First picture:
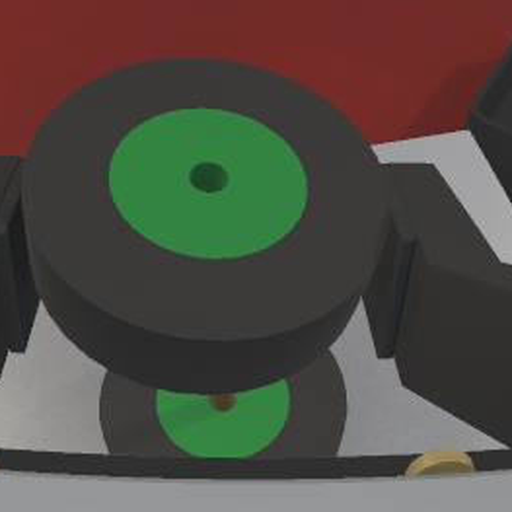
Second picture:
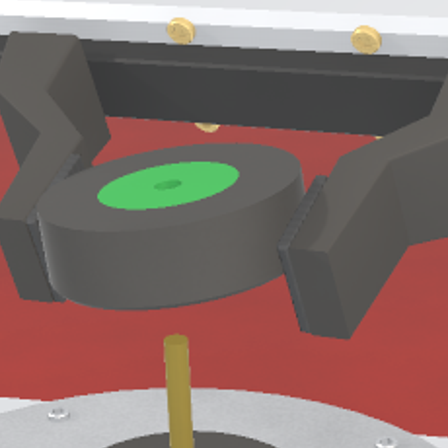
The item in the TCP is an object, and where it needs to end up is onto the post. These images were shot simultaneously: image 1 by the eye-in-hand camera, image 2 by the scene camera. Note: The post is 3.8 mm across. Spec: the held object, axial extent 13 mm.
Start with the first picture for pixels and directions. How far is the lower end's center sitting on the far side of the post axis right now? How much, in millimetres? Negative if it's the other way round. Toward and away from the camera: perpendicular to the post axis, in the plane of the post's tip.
+0.9
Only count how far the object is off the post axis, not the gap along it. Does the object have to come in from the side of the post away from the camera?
Yes
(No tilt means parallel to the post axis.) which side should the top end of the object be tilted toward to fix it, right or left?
left
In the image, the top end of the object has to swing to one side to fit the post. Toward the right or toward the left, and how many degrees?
Toward the left, 8°
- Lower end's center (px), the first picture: (198, 245)
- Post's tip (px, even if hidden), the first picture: (219, 312)
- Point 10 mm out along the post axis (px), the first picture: (217, 269)
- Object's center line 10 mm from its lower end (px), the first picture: (206, 193)
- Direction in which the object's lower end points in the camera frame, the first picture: [-0.10, 0.65, 0.76]
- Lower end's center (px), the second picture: (181, 262)
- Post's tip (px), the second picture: (175, 339)
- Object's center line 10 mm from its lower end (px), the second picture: (170, 201)
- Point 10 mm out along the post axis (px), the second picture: (172, 281)
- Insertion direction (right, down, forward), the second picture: [0.07, 0.95, 0.31]
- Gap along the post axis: 13.9 mm
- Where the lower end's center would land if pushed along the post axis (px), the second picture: (185, 343)
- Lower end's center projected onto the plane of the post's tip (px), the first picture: (203, 307)
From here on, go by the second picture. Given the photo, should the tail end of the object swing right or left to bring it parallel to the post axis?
Right
